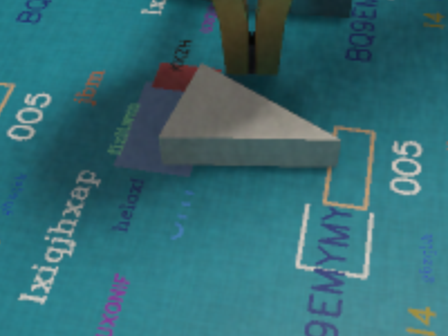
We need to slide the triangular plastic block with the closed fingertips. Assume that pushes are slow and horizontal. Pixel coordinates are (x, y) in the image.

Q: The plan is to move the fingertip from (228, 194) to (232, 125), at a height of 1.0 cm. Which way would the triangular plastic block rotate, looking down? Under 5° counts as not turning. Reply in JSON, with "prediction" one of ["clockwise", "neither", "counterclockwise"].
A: {"prediction": "neither"}
